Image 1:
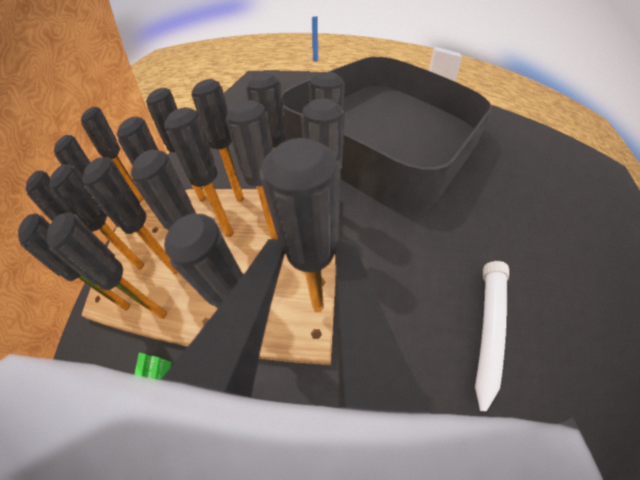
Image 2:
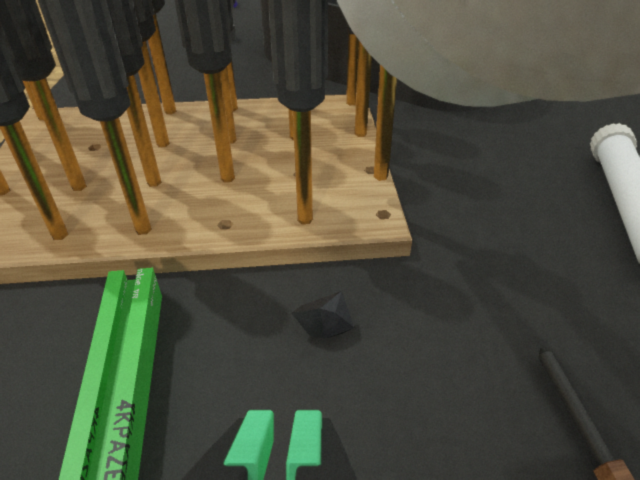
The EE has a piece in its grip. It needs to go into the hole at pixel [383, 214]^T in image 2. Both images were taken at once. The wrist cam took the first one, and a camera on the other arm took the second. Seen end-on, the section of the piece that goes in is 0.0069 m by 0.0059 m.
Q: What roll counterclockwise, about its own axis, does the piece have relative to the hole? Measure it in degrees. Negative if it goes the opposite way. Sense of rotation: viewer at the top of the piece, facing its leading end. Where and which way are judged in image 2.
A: 3
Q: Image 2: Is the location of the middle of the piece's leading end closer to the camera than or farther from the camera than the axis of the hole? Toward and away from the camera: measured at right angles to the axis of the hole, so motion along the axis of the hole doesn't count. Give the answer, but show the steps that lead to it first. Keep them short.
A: Image 2: leading end at [381, 177], hole at [383, 214]
Image 1: leading end at [318, 307], hole at [316, 333]
Let g be the gap along the axis, d the offset away from image 2's camera, and s the offset to the right in image 2
s ≈ -2.6 mm
In image 2 it looks 16.7 mm out along the axis: 0.77 g + 0.63 d = 16.7
In image 1 it looks 15.0 mm out along the axis: 0.24 g + 0.89 d - 0.39 s = 15.0
Solving: g = 11.3 mm, d = 12.7 mm
Answer: Farther
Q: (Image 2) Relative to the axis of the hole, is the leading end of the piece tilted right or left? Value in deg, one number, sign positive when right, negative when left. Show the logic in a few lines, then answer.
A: Leading end at [381, 177]
30 mm back along its center line: [385, 118]
If it were straight, that would be at [386, 117]
The difference has a component of 0.9 px left
At about 2.44 px/mm, that's 0.9 / 2.44 = 0.4 mm
Its top leans asin(0.4 / 30) = 1° that way, so its leading end points right
Answer: 1
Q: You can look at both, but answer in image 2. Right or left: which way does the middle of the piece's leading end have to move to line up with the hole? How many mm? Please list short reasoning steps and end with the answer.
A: Leading end at [381, 177], hole at [383, 214]
Gap along the axis ≈ 11.2 mm
Pushed straight in, it lands at [379, 196]
Its miss has a component of 5.8 px left
Scale that way ≈ 2.2 px/mm
Offset = 5.8 / 2.2 = 2.6 mm
Answer: 2.6 mm right
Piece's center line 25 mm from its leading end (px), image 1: [315, 292]
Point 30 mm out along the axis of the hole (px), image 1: [314, 319]
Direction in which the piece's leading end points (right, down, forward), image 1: [0.04, 0.53, 0.85]
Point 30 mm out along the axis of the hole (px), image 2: [389, 158]
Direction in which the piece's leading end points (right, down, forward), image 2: [0.02, 0.71, 0.71]
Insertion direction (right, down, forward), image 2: [0.00, 0.73, 0.68]
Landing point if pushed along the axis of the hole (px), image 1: [318, 313]
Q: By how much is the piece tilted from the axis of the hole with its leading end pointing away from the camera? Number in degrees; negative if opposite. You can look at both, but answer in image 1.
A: 2
